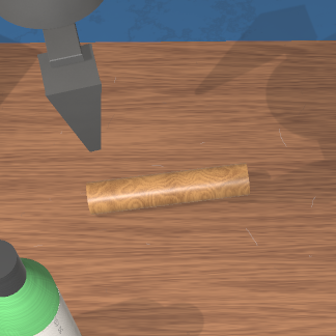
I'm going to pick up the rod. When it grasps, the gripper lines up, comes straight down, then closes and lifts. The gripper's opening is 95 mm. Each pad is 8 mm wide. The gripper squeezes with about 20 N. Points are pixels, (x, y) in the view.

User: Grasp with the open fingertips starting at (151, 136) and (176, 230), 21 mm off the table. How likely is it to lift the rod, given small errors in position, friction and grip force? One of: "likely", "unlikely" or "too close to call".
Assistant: too close to call
